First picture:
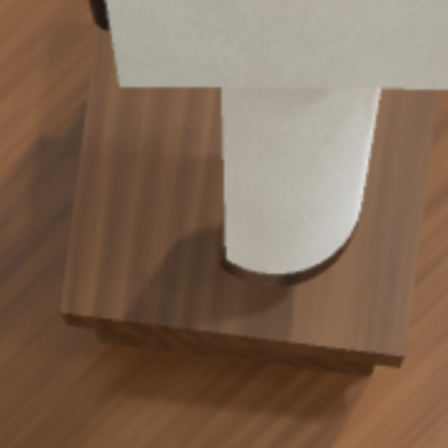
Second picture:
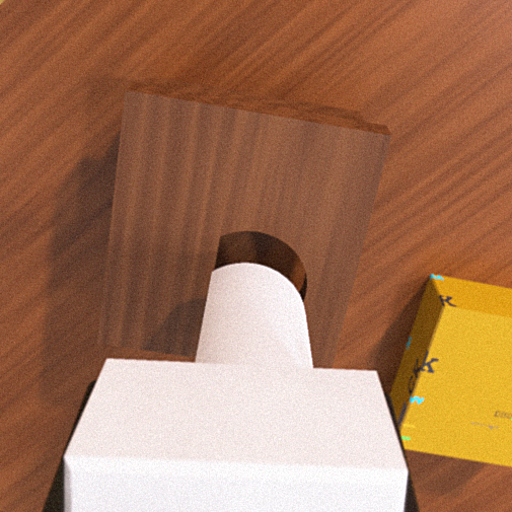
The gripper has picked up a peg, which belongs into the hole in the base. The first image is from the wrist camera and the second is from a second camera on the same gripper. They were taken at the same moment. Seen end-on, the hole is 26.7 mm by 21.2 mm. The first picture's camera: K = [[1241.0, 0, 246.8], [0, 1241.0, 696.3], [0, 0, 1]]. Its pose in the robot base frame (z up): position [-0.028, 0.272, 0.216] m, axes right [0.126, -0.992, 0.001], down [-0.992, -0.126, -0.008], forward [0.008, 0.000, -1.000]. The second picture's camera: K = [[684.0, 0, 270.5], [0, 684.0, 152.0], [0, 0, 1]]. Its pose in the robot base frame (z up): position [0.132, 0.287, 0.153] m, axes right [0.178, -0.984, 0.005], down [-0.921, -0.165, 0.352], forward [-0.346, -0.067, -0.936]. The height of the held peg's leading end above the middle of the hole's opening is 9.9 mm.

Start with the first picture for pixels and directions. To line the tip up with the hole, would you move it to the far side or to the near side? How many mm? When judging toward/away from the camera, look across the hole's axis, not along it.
3 mm to the far side
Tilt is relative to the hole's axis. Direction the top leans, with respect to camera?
Away from the camera.
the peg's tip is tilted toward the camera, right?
yes
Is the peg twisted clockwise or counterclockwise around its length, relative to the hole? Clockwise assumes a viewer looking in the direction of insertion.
Counterclockwise
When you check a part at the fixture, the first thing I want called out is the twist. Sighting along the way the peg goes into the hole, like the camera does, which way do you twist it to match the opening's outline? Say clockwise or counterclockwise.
clockwise
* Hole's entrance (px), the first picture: [275, 202]
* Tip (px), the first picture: [275, 193]
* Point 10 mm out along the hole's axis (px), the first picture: [277, 175]
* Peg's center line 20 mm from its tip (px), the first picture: [279, 110]
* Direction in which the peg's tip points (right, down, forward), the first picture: [0.00, 0.16, 0.99]
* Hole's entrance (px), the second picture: [247, 284]
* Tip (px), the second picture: [244, 320]
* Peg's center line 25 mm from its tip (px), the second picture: [241, 384]
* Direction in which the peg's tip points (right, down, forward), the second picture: [-0.01, -0.21, 0.98]
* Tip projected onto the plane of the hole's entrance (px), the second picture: [246, 294]
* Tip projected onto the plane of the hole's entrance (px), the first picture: [274, 219]
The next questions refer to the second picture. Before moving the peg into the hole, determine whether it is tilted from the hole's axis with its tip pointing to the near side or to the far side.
Far side
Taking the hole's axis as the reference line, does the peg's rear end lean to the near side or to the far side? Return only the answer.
Near side
